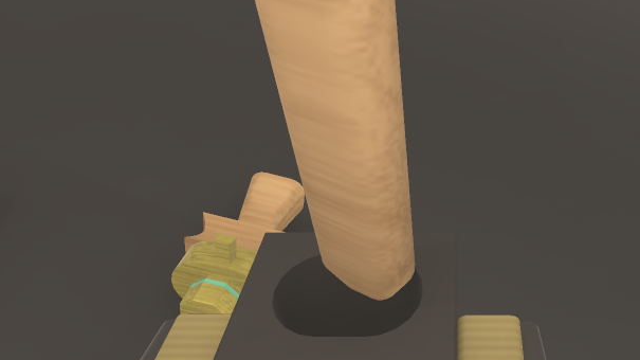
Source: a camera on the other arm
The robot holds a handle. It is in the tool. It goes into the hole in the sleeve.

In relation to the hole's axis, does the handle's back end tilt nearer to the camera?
yes
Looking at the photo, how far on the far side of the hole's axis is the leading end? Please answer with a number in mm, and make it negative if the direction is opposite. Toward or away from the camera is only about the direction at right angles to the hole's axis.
0.5
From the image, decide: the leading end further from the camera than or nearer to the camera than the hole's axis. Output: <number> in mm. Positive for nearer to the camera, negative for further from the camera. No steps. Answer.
-0.5
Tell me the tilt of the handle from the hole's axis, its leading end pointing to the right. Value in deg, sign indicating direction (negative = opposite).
1.0
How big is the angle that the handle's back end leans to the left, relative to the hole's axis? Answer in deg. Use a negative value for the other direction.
1.0
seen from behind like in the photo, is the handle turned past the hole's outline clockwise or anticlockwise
clockwise
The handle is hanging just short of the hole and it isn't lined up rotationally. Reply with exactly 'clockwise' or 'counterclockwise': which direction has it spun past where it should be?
clockwise
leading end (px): (371, 281)
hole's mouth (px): (348, 291)
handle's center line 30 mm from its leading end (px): (333, 54)
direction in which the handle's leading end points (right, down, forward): [0.00, 0.74, 0.68]
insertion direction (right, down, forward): [0.00, 0.79, 0.62]
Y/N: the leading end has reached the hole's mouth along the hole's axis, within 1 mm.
yes
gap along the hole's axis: 0.4 mm
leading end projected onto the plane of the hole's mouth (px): (371, 283)
